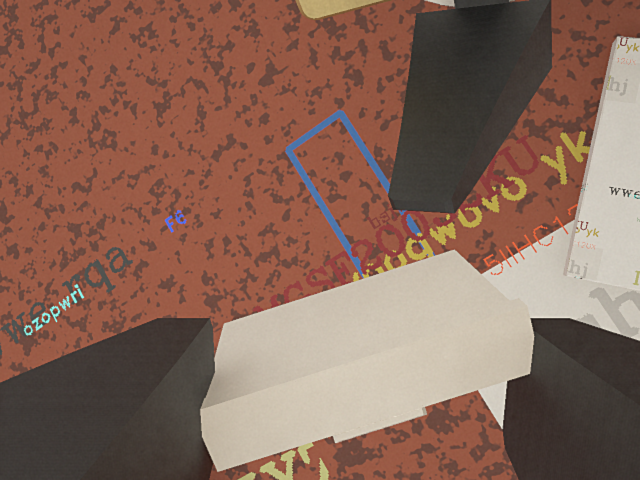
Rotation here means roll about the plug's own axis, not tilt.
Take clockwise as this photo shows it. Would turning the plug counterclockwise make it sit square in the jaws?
No
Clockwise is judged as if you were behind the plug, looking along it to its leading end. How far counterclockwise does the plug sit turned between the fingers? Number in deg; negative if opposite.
18
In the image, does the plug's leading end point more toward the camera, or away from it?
Away
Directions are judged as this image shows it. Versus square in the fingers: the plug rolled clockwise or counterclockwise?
Counterclockwise
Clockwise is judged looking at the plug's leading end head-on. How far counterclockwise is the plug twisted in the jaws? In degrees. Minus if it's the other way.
-18
